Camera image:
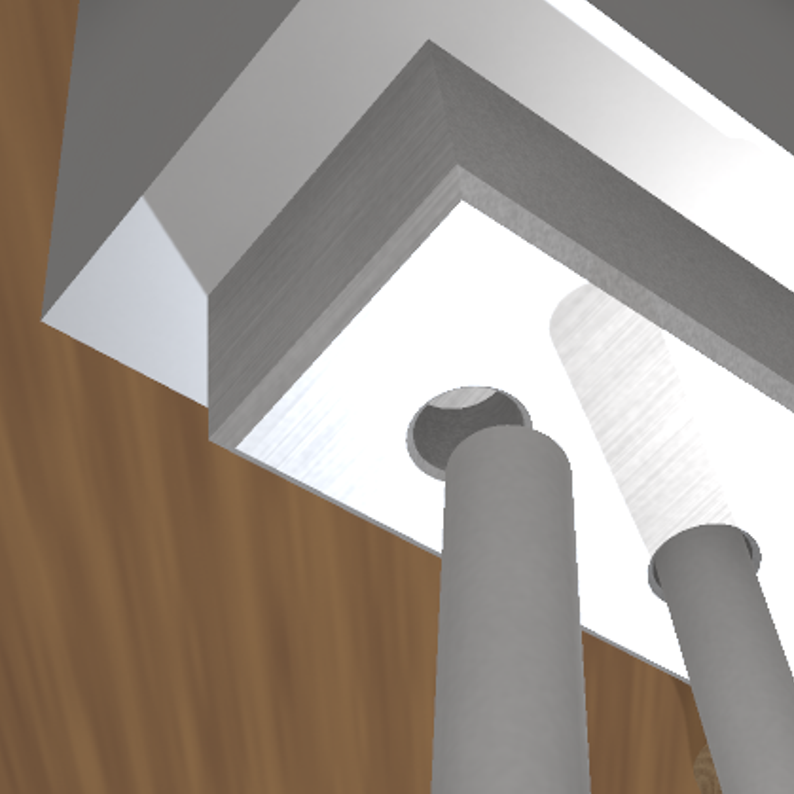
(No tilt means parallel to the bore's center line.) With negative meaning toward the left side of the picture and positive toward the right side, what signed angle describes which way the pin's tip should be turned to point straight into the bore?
-7°
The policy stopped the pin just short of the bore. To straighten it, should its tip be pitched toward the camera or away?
Its tip should be pitched toward the camera.
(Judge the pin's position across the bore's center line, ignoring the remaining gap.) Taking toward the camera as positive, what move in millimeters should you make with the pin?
-17.2 mm
